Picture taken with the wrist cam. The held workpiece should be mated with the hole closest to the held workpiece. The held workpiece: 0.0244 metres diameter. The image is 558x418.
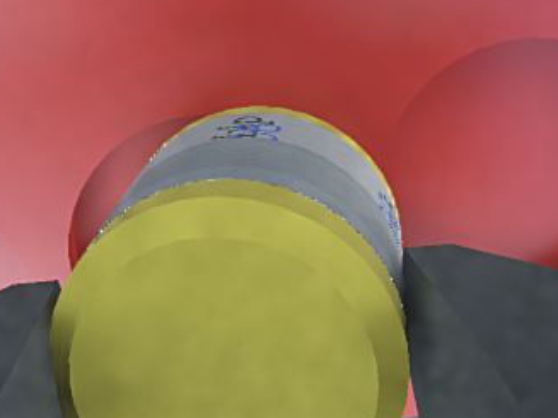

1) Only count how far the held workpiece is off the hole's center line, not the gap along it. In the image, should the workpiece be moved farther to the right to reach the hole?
No

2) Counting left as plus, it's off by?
-5 mm

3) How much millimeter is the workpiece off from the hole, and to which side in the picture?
5 mm to the right

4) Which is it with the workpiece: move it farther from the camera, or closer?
Move it farther from the camera, 2 mm.

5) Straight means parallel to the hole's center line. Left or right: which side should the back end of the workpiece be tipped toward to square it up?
Right
